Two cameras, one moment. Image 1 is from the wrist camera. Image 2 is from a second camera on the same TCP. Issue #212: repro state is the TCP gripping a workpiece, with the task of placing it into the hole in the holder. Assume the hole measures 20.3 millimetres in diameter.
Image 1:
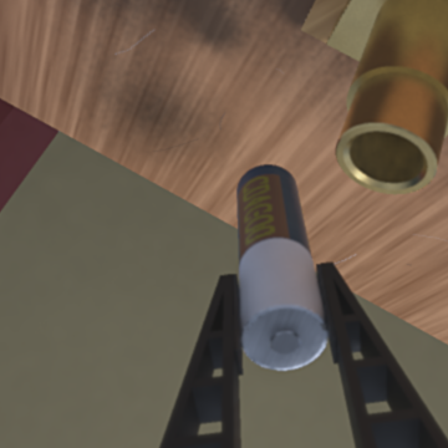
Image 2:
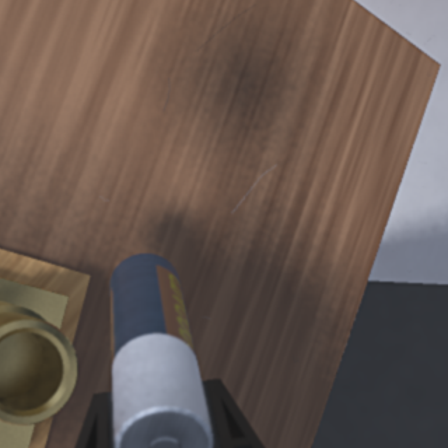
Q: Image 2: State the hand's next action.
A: Tilt the workpiece's rear end 30° up in the image and 13° farther from the camera, pivoting on its leading end. Move the workpiece 30 mm down in the image and 23 mm closer to the camera. Then slide it straight in.
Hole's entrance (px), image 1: (384, 161)
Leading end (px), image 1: (267, 191)
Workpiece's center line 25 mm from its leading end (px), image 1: (272, 236)
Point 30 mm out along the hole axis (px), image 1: (357, 251)
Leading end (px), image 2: (144, 284)
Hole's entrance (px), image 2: (27, 372)
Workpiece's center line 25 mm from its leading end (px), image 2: (150, 333)
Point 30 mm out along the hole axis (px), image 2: (64, 393)
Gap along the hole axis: 5 mm
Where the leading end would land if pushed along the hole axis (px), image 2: (137, 283)
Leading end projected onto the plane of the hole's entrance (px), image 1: (272, 179)
